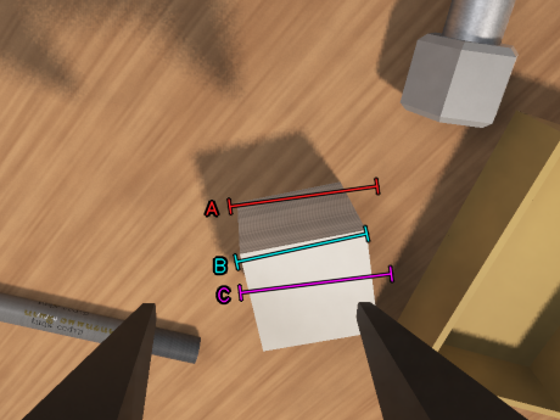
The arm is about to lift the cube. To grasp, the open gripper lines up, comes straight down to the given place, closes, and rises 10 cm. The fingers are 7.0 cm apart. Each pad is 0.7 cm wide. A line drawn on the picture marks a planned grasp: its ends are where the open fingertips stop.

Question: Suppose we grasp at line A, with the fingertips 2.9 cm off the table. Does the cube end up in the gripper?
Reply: No.
